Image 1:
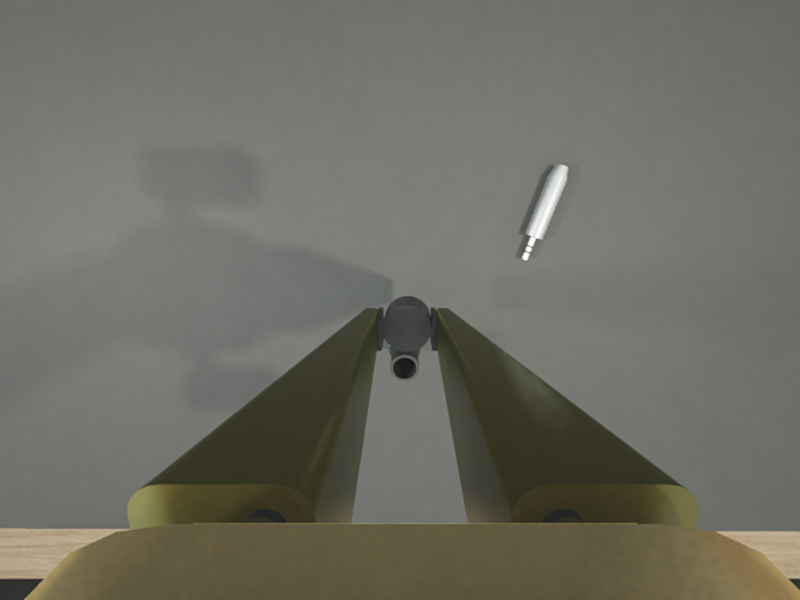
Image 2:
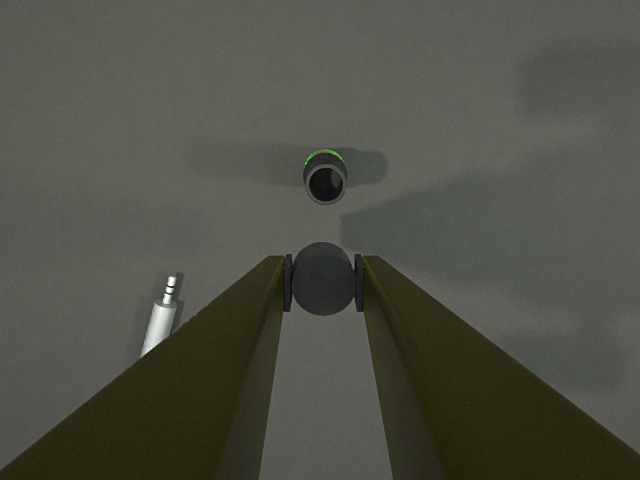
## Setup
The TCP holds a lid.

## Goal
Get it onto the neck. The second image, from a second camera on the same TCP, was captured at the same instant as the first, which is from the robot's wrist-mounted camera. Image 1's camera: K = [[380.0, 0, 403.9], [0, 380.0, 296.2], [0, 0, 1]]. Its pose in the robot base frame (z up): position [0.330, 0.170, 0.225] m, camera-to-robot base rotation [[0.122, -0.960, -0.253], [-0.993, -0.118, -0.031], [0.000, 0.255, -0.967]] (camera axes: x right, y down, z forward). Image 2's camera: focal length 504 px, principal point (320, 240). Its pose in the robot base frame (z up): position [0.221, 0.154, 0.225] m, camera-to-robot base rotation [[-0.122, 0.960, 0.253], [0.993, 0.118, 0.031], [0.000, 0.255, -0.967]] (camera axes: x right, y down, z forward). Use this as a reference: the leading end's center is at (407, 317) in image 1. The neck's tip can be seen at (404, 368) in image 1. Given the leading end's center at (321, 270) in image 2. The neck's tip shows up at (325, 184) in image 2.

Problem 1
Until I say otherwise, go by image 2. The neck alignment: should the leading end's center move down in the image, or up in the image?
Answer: up
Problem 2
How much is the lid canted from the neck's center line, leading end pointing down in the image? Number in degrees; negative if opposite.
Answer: 0
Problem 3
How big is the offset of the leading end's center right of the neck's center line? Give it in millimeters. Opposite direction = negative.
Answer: -1.4
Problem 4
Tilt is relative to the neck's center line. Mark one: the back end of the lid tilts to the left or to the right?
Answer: right
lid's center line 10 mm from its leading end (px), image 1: (407, 324)
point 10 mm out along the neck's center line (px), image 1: (404, 377)
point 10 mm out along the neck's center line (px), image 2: (326, 189)
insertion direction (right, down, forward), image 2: [0.00, -0.26, 0.97]
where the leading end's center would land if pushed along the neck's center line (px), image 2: (321, 264)
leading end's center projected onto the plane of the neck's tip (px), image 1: (407, 312)
